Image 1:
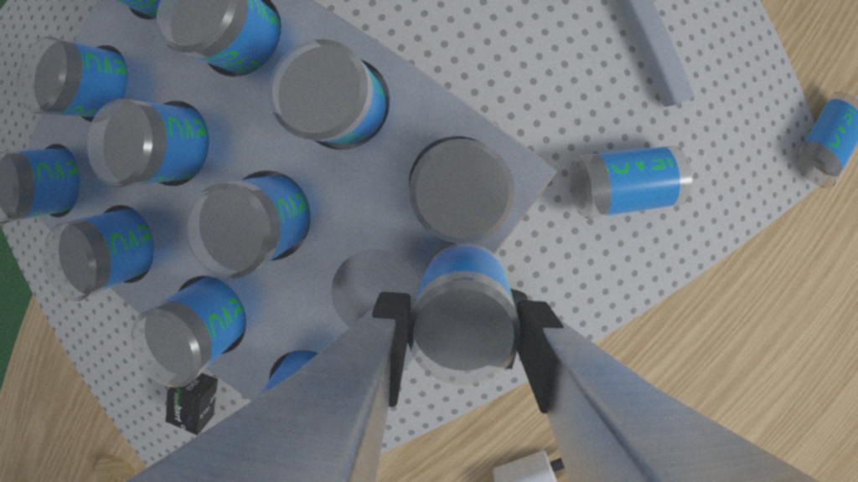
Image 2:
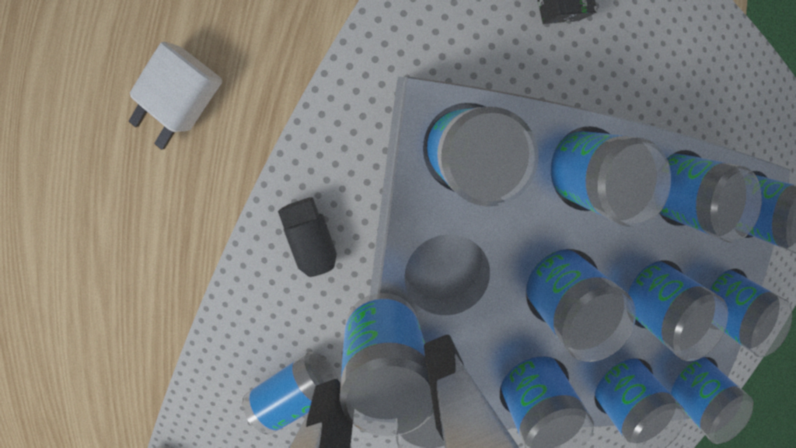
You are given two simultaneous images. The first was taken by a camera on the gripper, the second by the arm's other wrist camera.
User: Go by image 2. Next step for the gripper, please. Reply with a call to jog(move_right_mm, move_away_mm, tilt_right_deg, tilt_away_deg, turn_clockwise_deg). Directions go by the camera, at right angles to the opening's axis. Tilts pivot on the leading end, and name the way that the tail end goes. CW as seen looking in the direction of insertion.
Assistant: jog(30.7, -17.6, -3, 1, 0)

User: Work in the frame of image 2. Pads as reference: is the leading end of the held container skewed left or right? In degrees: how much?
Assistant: 3.7 degrees left
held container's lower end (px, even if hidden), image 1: [465, 281]
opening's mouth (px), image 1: [376, 294]
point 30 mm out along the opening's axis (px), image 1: [364, 320]
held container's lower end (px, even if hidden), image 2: [381, 324]
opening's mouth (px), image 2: [447, 276]
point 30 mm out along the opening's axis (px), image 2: [458, 305]
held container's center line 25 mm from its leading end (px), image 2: [384, 352]
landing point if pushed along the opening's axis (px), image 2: [381, 323]
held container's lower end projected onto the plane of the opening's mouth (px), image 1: [465, 280]

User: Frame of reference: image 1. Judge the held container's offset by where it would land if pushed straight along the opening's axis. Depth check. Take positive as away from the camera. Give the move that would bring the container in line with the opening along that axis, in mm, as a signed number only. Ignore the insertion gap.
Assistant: +10

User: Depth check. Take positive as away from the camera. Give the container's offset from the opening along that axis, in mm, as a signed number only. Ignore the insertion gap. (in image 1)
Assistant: -10
